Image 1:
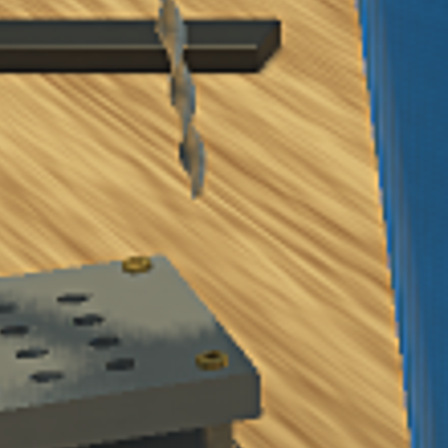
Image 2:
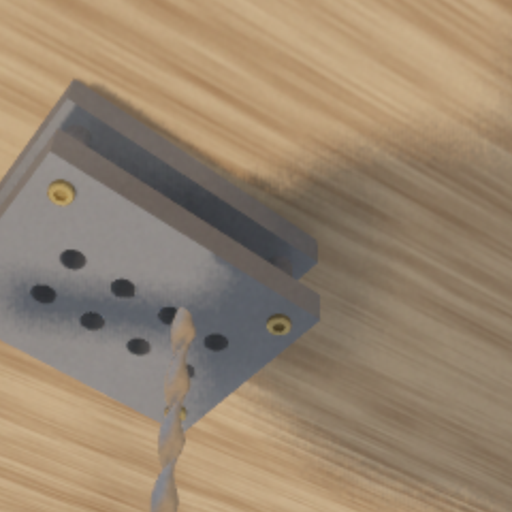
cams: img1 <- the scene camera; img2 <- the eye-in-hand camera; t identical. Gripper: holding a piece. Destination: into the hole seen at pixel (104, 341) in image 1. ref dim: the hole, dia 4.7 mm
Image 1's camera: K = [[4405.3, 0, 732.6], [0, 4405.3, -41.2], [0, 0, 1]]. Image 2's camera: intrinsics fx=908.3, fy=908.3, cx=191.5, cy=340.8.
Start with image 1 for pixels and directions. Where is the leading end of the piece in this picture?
(198, 193)
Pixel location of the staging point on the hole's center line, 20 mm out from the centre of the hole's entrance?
(95, 211)
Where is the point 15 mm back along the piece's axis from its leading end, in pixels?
(183, 99)
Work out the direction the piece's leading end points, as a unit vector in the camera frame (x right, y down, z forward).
[0.11, 0.93, 0.35]
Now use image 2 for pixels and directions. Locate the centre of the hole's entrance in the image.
(170, 316)
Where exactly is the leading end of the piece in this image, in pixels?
(185, 314)
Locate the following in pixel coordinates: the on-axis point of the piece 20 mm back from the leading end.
(173, 419)
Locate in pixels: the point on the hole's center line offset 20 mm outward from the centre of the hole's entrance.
(160, 395)
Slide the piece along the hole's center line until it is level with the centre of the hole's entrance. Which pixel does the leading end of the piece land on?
(193, 243)
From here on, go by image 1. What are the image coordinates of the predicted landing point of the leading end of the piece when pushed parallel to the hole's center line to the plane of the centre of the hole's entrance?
(206, 310)
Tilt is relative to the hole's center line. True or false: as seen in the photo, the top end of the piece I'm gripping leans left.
True
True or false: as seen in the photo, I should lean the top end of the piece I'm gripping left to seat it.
False
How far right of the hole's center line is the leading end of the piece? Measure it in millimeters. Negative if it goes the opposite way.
15.2
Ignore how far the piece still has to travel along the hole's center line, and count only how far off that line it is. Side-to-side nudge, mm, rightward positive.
-15.2 mm
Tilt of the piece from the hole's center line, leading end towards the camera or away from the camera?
Away
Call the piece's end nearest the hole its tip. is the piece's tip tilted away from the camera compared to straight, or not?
yes
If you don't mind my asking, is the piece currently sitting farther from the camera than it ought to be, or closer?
farther
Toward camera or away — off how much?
10.5 mm away from the camera.
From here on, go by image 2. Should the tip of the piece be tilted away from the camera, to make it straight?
Yes
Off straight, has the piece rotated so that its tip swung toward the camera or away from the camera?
Toward the camera
